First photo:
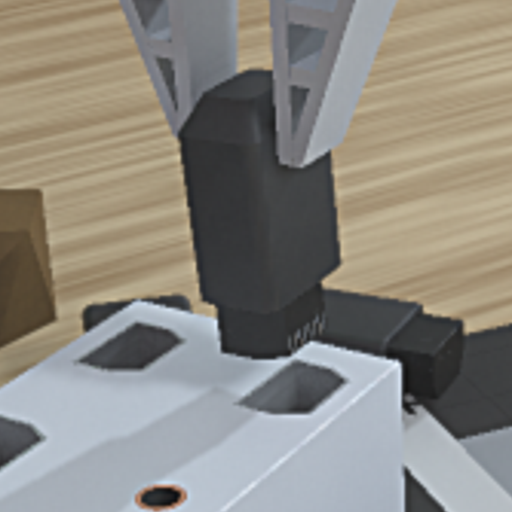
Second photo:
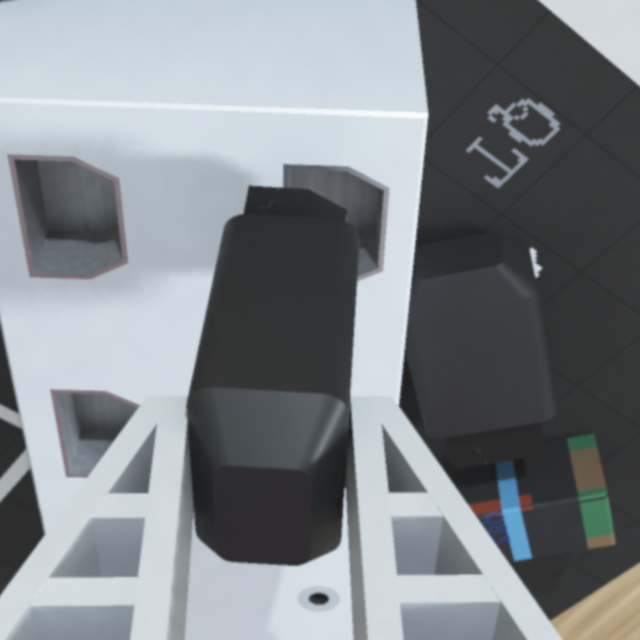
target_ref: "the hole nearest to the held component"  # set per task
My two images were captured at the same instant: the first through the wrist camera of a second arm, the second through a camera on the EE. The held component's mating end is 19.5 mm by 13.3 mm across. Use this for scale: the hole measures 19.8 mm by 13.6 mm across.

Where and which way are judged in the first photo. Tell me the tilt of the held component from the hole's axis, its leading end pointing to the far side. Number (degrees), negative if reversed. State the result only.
-1.4

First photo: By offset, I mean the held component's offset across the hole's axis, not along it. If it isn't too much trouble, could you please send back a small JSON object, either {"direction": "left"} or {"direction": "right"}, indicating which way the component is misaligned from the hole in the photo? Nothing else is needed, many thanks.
{"direction": "left"}

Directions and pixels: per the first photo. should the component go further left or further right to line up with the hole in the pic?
further right

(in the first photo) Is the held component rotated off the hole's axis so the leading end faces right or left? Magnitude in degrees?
2.3 degrees right

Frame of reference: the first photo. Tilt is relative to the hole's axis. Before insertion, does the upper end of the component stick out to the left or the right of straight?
left

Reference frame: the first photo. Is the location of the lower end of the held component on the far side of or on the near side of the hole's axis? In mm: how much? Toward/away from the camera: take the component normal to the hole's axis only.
5.2 mm to the far side

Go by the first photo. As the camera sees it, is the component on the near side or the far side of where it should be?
the far side
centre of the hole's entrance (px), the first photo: (297, 389)
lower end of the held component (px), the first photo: (278, 338)
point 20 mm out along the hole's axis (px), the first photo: (291, 294)
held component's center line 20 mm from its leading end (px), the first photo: (267, 240)
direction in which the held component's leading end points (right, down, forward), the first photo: [0.06, 0.84, 0.54]
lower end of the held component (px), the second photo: (297, 246)
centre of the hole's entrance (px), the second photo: (334, 228)
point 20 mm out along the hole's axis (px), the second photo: (333, 315)
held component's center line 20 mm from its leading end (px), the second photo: (285, 339)
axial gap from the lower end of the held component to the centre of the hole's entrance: 8.5 mm
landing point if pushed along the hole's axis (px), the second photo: (299, 212)
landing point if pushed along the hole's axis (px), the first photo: (281, 377)

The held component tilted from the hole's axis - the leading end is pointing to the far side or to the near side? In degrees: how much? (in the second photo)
0.2 degrees to the near side
